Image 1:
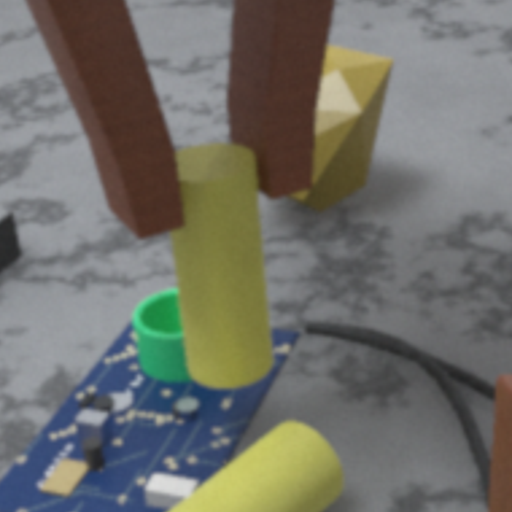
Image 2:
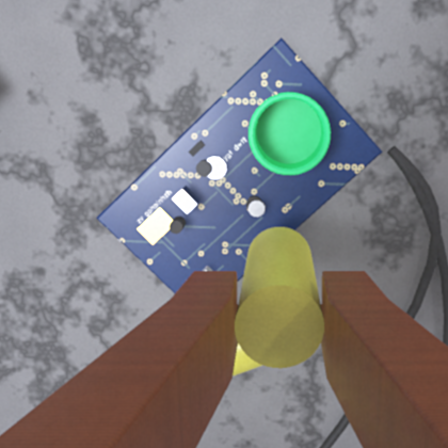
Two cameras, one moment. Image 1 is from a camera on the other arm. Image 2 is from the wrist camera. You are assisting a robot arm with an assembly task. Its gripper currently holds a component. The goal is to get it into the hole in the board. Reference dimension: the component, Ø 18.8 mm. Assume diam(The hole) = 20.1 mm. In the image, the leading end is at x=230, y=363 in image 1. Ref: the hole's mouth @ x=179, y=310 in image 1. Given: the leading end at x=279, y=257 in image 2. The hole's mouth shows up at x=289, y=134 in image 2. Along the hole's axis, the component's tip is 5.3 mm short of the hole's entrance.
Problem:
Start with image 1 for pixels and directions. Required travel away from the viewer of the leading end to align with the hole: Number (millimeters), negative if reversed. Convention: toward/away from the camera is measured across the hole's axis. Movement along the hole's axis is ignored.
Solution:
+34

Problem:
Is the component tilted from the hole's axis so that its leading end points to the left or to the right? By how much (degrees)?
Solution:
0°

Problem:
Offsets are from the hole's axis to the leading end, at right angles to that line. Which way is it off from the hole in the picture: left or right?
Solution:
Right

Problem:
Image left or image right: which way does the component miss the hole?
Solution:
Image right
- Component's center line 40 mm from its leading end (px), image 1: x=212, y=199
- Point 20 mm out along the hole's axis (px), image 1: x=170, y=239
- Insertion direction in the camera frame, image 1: [0.10, 0.87, 0.48]
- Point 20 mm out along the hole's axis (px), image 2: x=290, y=141
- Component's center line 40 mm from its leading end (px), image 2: x=279, y=311
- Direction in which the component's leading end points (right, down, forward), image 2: [0.00, -0.23, 0.97]
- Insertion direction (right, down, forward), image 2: [0.00, -0.23, 0.97]
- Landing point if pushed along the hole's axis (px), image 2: x=279, y=252
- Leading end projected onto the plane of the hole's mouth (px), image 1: x=232, y=383

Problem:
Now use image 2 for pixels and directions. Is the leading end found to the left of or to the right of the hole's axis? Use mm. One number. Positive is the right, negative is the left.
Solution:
-3
